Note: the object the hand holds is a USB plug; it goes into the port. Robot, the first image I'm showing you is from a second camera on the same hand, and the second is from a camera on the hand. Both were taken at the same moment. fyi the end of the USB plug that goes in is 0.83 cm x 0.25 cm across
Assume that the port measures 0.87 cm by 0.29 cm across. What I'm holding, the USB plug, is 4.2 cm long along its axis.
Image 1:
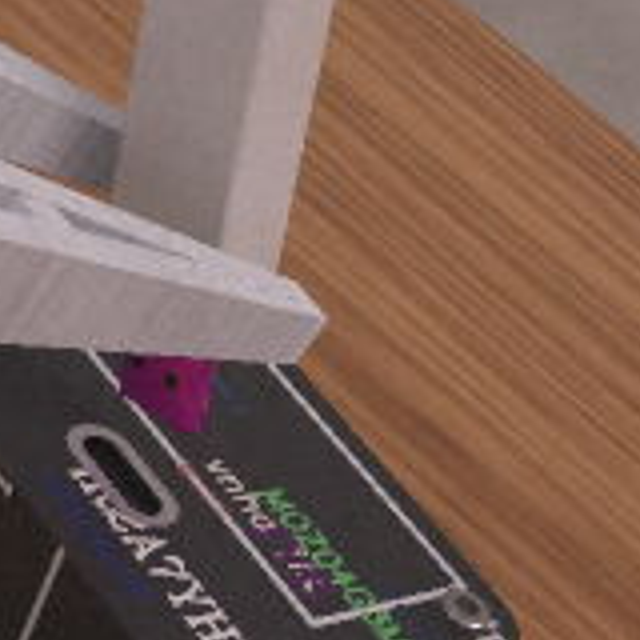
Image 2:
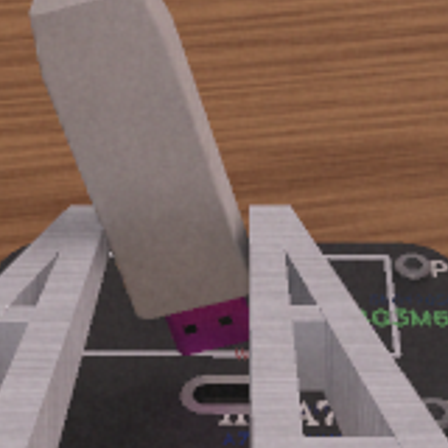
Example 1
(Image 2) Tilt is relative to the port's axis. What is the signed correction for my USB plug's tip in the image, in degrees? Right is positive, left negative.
-17°

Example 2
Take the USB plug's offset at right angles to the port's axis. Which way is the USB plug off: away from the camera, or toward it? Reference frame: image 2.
away

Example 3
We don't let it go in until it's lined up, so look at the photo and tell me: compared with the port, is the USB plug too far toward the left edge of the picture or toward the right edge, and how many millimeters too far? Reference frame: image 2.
Toward the left edge, 1.9 mm
